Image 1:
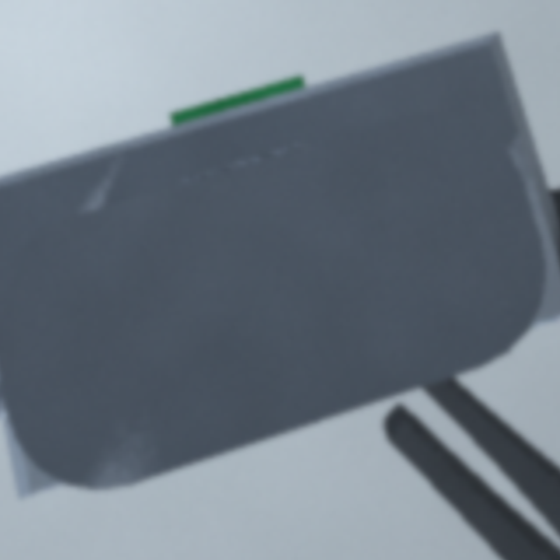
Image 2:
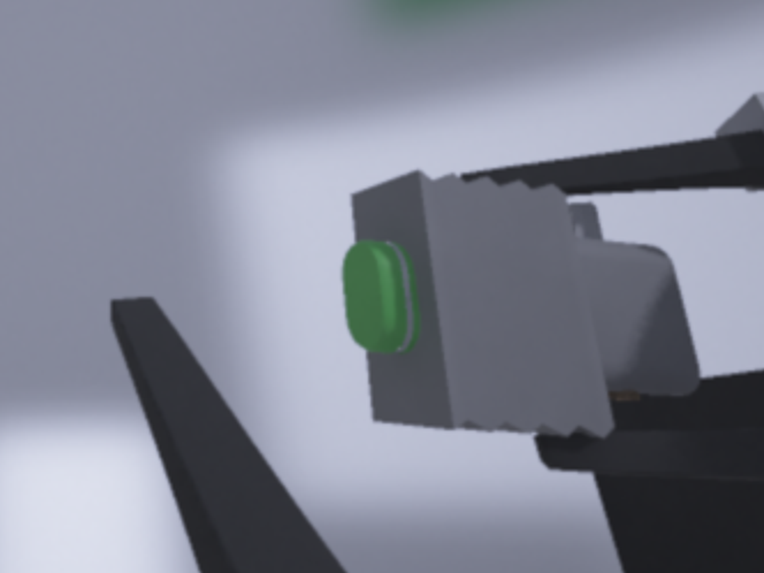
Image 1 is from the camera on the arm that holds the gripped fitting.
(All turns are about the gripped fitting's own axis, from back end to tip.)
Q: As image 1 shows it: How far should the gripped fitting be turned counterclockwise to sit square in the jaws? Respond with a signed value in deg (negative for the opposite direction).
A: -12
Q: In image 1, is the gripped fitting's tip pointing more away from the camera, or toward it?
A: Away
